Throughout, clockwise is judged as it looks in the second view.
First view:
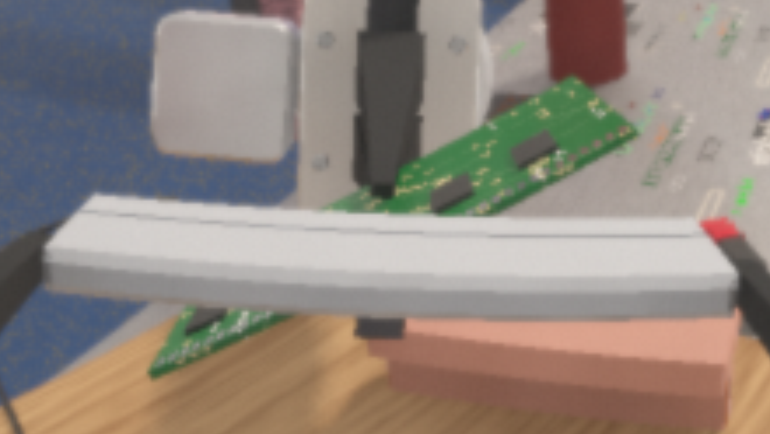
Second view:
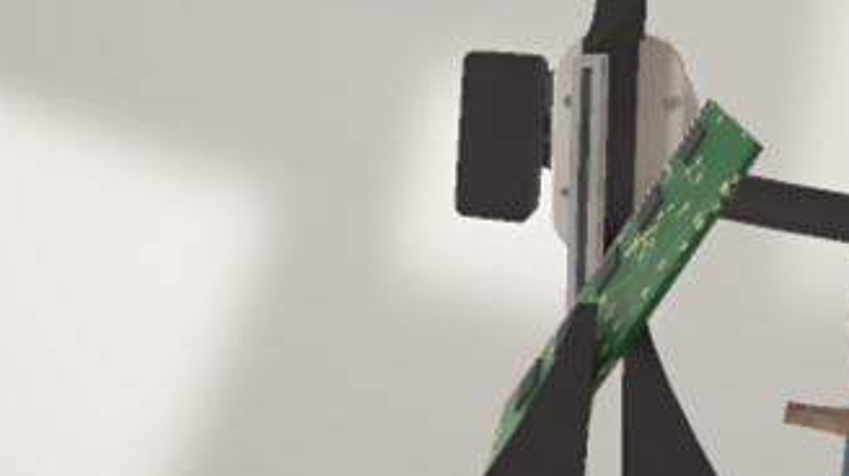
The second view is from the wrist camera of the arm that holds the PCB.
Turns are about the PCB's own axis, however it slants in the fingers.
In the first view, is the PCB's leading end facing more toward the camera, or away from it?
Toward
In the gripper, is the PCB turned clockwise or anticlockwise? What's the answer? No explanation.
Clockwise
